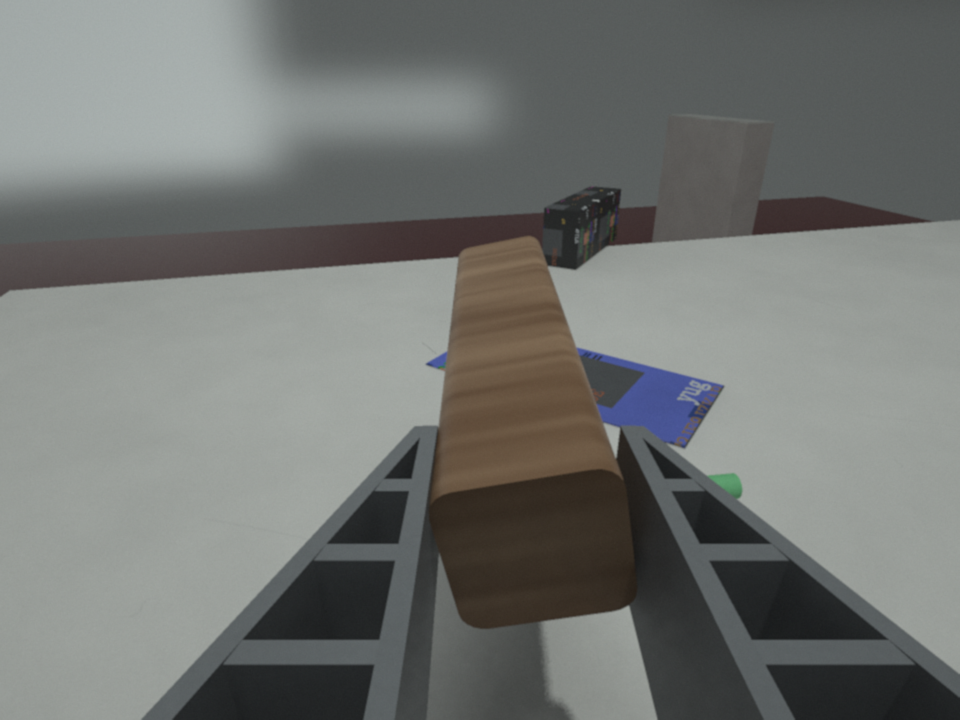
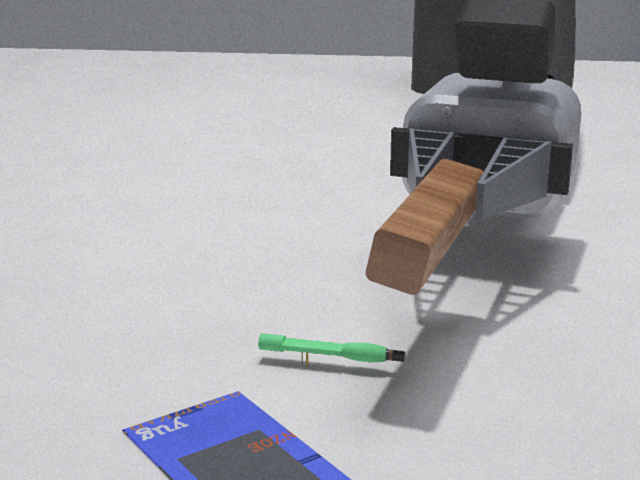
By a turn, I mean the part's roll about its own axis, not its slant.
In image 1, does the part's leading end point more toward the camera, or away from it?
Away

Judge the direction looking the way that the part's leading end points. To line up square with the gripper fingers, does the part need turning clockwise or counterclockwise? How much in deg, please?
Clockwise, 11 degrees

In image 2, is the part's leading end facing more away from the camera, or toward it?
Toward
